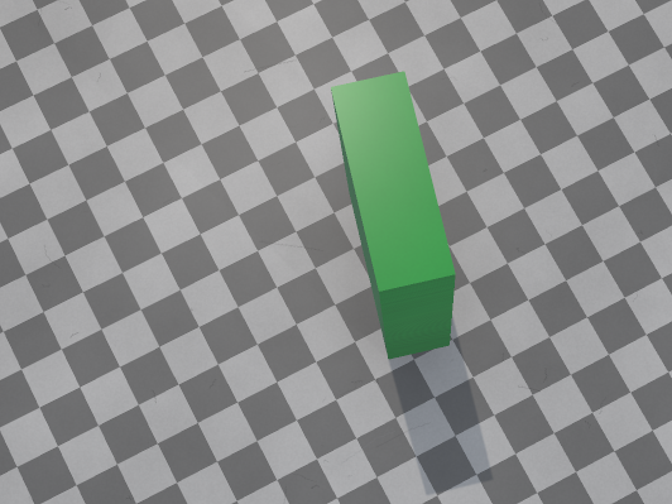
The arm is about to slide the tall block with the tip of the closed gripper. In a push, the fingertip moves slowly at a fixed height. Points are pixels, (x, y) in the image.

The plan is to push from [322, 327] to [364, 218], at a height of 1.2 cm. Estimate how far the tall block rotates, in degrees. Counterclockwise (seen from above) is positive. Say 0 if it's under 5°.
-17
